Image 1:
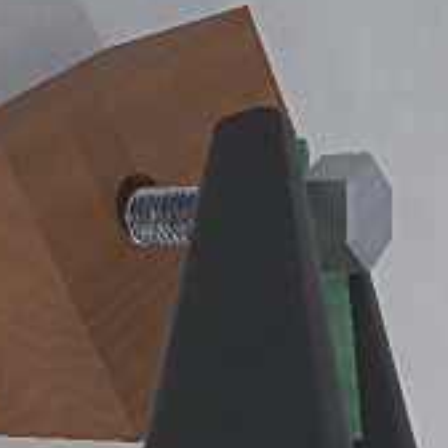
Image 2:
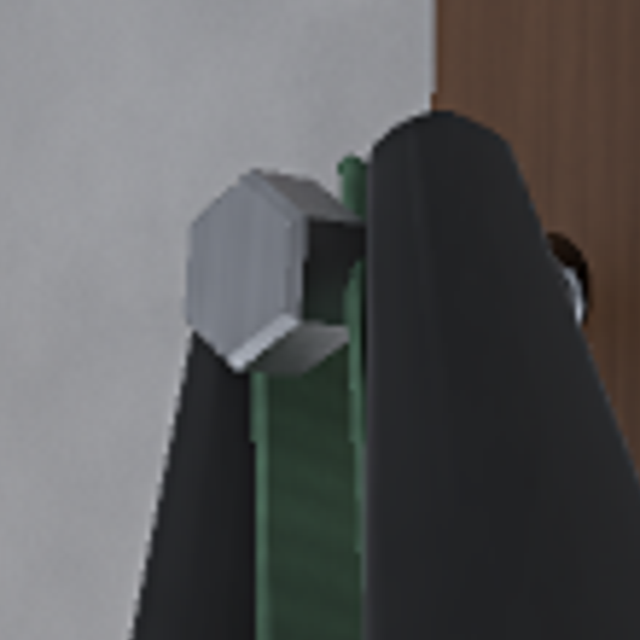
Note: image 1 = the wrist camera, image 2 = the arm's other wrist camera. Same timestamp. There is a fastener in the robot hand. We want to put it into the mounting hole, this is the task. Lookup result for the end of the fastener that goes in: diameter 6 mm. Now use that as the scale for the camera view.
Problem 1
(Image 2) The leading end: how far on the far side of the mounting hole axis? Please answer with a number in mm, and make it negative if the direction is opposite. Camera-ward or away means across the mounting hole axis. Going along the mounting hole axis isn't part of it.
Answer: -0.5
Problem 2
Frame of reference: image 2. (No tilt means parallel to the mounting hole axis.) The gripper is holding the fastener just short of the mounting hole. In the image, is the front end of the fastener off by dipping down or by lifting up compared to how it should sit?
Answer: down
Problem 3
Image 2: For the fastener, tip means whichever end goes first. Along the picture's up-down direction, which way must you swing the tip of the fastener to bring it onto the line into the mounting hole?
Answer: Upward
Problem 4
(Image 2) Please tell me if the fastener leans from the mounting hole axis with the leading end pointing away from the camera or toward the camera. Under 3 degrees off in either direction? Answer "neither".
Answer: away
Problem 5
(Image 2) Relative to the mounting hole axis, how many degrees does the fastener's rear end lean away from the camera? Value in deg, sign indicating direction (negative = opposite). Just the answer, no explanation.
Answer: -9
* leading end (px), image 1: (141, 216)
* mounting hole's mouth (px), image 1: (141, 207)
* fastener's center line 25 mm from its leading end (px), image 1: (368, 212)
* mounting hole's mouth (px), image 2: (551, 290)
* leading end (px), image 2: (549, 309)
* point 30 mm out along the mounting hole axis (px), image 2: (125, 289)
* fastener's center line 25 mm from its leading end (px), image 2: (243, 269)
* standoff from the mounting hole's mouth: 0.6 mm
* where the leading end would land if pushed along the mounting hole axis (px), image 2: (557, 309)
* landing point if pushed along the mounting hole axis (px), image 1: (136, 217)
